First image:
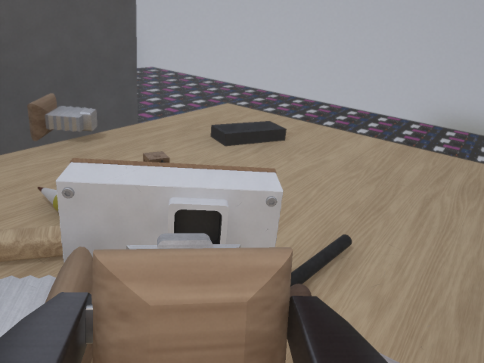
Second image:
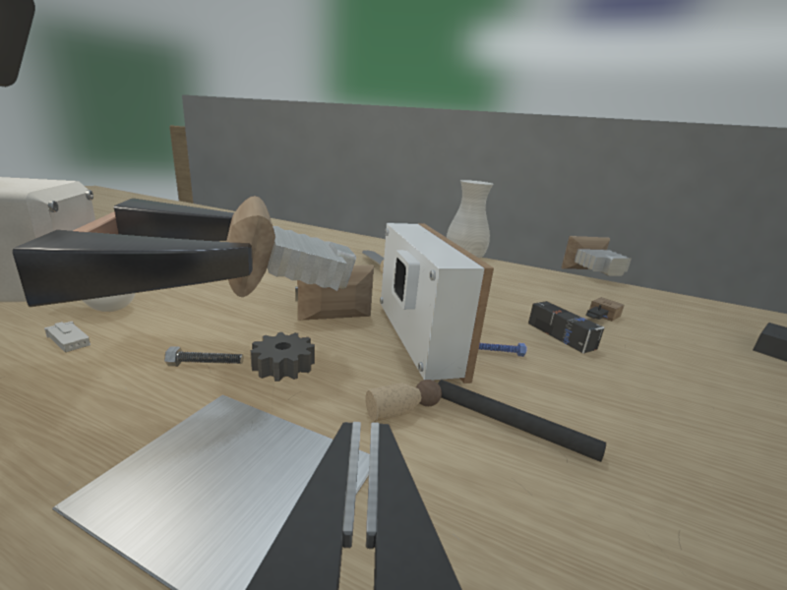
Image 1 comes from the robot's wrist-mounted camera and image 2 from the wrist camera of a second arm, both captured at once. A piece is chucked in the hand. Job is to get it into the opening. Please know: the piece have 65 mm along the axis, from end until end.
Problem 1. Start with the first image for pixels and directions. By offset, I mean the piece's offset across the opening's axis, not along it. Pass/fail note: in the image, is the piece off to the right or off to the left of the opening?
Off to the left

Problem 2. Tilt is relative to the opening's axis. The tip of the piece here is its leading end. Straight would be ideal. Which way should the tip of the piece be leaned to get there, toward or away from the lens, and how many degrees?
Toward the lens, 16.3°

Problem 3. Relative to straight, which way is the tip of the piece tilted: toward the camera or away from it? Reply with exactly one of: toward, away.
away

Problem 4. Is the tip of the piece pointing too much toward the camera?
No

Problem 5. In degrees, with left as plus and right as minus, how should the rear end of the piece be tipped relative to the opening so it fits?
+5.3°

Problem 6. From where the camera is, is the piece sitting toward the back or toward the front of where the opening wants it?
front

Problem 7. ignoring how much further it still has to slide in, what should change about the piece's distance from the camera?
make it farther

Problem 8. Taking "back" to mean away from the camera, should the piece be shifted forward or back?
back
